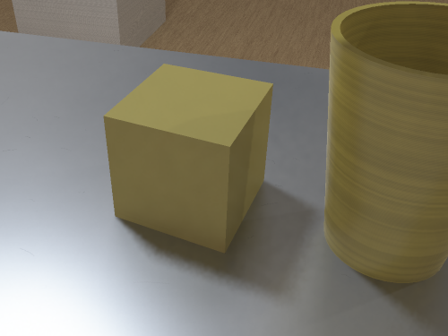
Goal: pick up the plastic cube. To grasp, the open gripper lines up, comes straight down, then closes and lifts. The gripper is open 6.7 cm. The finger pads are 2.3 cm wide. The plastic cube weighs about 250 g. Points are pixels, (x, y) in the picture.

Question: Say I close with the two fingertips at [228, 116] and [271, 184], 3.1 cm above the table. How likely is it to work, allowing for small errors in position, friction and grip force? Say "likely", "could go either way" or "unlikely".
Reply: unlikely
